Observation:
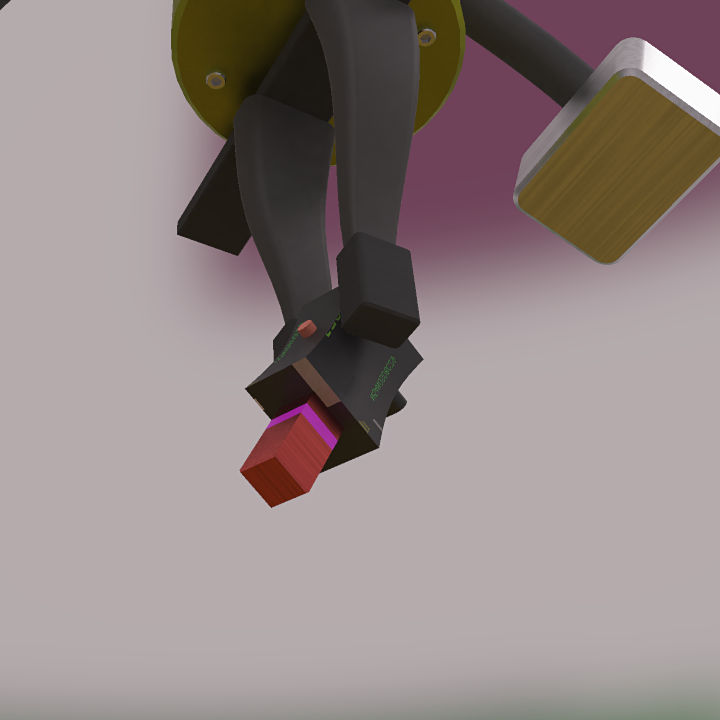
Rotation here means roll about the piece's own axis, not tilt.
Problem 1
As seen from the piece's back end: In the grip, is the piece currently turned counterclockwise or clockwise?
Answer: counterclockwise
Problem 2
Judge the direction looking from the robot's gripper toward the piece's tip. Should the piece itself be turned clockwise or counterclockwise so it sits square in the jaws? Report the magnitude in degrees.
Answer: clockwise, 19 degrees
